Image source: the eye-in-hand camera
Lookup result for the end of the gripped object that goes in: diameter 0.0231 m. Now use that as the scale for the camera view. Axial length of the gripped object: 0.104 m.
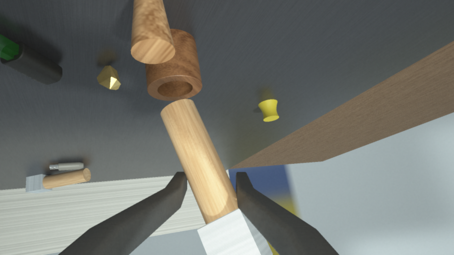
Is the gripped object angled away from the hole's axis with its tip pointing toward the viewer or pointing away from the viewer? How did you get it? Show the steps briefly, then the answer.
If it were straight, the gripped object would be seen about 67° from end-on
It's seen about 64° from end-on
Its back end leans 67 - 64 = 3° toward the viewer, so its tip points away from the viewer
=> Away
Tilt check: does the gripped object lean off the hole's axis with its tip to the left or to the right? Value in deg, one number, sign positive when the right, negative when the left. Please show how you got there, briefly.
Tip at x=177, y=109
50 mm back along its center line: x=208, y=178
If it were straight, that would be at x=186, y=185
The difference has a component of 22.0 px to the right
At about 1.68 px/mm, that's 22.0 / 1.68 = 13.1 mm
Its back end leans asin(13.1 / 50) = 15° that way, so its tip points to the left
=> -15
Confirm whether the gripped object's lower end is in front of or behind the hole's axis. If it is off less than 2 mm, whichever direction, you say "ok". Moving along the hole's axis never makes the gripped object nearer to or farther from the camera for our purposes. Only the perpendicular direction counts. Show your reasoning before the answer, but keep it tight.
Tip at x=177, y=109, hole at x=175, y=89
Gap along the axis ≈ 21.5 mm
Pushed straight in, it lands at x=174, y=80
Its miss has a component of 9.2 px toward the viewer
Scale that way ≈ 0.68 px/mm
Offset = 9.2 / 0.68 = 13.5 mm
=> In front
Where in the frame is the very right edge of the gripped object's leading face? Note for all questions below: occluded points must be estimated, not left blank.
x=193, y=103
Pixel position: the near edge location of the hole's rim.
x=174, y=80
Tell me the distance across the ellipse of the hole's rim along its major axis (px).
35 px
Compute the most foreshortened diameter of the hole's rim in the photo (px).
16 px
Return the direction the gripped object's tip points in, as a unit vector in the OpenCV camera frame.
[-0.42, -0.85, 0.32]
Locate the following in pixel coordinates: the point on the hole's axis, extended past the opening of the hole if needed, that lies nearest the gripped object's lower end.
x=178, y=116
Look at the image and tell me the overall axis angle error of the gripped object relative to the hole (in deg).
16°
